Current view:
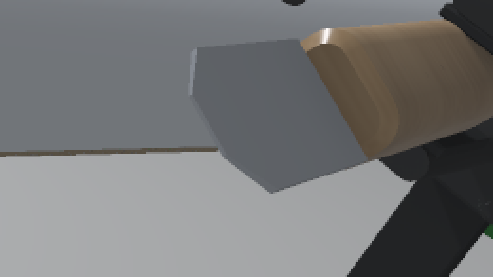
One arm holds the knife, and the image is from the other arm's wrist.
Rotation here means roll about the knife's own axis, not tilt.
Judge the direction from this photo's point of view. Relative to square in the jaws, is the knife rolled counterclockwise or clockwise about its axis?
clockwise

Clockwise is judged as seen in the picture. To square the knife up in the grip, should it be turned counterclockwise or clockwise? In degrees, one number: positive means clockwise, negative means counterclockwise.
-23

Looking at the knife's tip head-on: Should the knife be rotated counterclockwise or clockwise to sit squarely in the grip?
counterclockwise

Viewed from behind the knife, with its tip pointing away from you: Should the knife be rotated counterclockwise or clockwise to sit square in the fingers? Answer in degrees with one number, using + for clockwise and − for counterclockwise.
23
